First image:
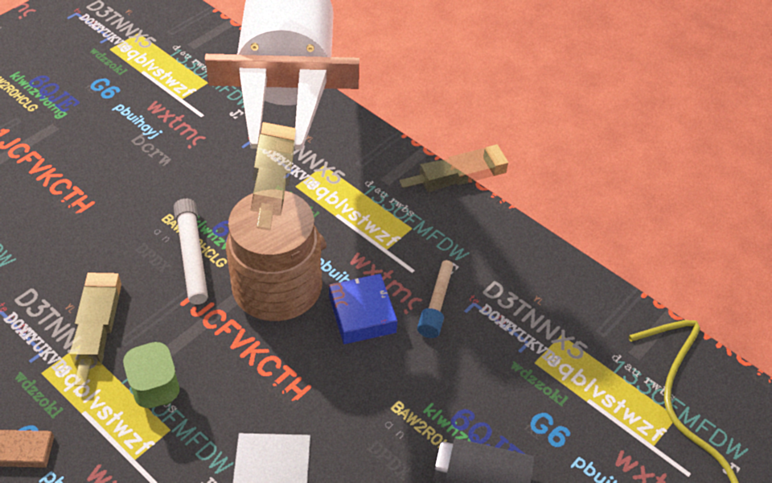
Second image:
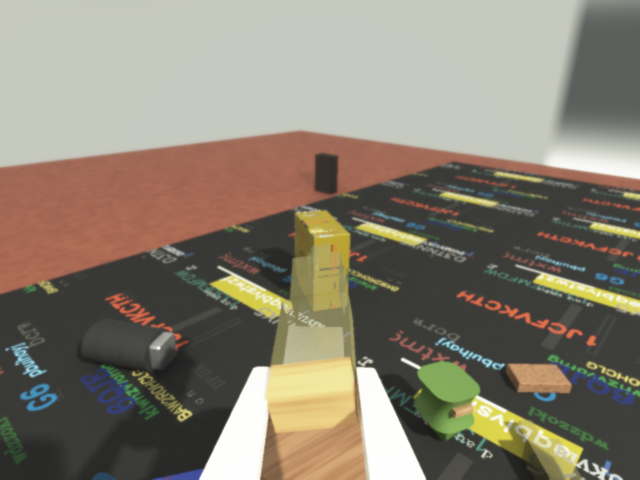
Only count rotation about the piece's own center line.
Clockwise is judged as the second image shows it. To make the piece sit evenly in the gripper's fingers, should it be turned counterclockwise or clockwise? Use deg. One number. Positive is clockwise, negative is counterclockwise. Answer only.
+11
